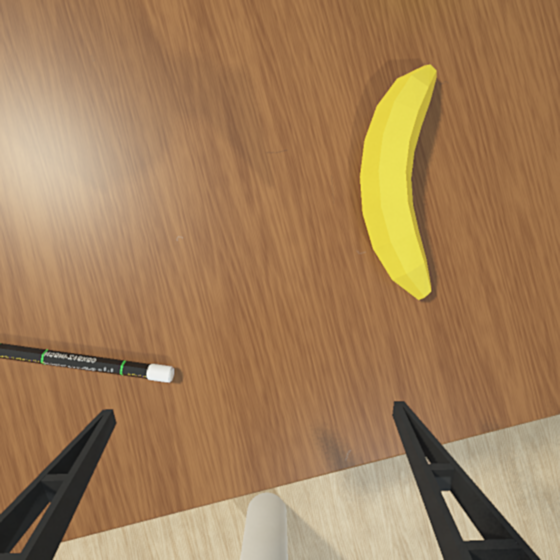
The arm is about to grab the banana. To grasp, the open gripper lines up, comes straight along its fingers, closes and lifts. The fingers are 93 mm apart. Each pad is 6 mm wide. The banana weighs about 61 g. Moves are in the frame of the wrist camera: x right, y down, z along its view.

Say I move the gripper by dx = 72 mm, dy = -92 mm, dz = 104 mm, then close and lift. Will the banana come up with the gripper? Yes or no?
Yes

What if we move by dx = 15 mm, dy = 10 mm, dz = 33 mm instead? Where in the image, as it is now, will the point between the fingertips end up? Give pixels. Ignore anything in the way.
(295, 408)

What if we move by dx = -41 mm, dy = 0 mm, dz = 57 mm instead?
(177, 371)

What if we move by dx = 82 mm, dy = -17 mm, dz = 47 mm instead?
(440, 338)
